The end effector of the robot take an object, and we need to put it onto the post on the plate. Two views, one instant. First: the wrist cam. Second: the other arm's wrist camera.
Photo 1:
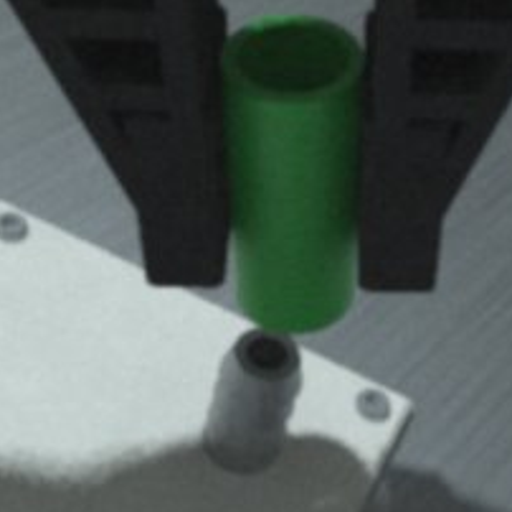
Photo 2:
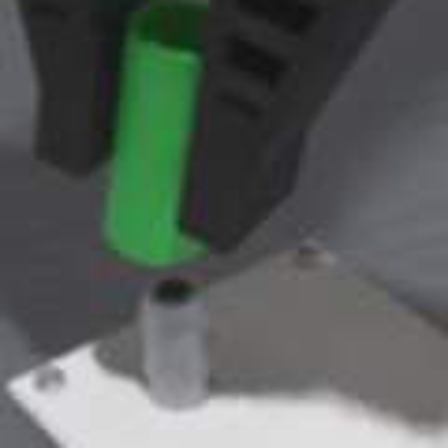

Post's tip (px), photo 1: [267, 353]
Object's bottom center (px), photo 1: [295, 290]
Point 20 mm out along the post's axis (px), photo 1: [297, 254]
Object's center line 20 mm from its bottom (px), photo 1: [294, 178]
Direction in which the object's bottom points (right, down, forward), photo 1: [-0.04, 0.69, 0.72]
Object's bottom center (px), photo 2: [155, 231]
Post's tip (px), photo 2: [173, 289]
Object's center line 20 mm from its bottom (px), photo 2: [171, 129]
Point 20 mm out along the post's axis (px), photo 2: [165, 185]
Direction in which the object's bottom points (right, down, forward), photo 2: [-0.19, 0.76, 0.62]
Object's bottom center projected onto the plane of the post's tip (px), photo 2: [161, 291]
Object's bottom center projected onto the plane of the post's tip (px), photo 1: [278, 346]
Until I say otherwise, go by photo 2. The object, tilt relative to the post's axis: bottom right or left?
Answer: Left
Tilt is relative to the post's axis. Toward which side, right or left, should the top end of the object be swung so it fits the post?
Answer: left
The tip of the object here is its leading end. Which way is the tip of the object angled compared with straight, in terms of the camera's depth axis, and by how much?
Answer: Away from the camera, 7°
